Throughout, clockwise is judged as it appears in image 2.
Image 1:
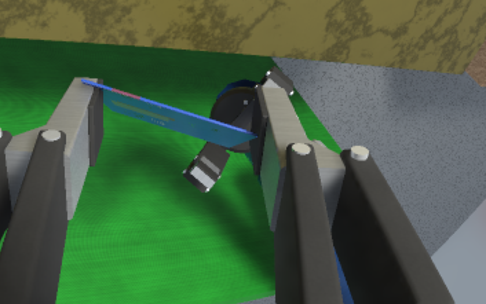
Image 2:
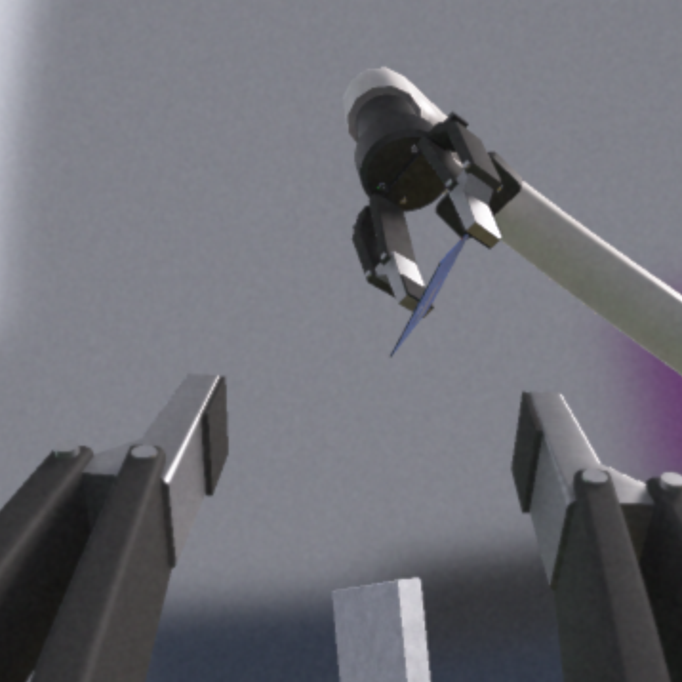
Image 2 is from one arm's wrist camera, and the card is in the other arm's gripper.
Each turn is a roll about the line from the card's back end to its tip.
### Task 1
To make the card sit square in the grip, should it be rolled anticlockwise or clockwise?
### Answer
Clockwise
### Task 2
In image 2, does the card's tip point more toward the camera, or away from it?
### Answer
Toward
